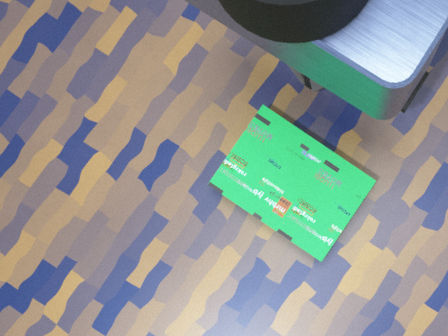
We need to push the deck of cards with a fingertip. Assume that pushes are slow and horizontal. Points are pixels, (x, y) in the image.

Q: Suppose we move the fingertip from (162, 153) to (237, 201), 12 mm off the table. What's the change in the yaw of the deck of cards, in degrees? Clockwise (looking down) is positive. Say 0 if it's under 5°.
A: -17

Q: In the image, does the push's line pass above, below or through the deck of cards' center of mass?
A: Below it
